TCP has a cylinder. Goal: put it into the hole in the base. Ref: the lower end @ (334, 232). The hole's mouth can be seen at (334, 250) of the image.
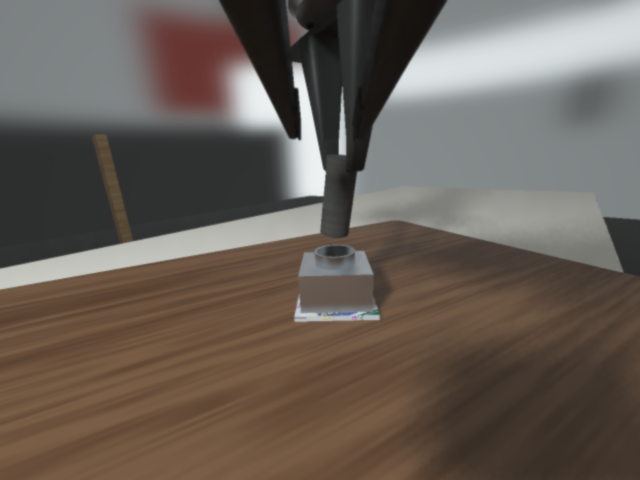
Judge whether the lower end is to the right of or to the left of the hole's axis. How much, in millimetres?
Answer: Right, 0.2 mm
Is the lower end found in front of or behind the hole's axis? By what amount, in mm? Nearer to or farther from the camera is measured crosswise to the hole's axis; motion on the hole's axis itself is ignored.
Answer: Hard to tell from this view: somewhere between 3.0 mm in front and 7.0 mm behind. A closer look or another angle would help.
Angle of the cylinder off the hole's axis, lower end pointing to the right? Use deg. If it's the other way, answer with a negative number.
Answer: -7
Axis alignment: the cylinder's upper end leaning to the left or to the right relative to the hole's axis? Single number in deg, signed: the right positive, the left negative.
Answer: 7
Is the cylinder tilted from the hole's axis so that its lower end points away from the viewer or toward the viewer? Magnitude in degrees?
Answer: Away, 9°
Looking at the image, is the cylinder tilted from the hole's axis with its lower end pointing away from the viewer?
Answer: Yes
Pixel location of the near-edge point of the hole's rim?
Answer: (334, 256)
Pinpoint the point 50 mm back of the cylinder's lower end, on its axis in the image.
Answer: (342, 162)
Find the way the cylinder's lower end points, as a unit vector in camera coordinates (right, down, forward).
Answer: [-0.08, 0.90, 0.43]
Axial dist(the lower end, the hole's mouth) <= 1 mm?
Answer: No
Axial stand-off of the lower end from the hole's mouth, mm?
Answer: 13.4 mm
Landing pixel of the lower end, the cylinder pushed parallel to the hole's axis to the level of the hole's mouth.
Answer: (334, 249)
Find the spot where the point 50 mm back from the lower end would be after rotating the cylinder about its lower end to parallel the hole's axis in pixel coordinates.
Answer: (332, 161)
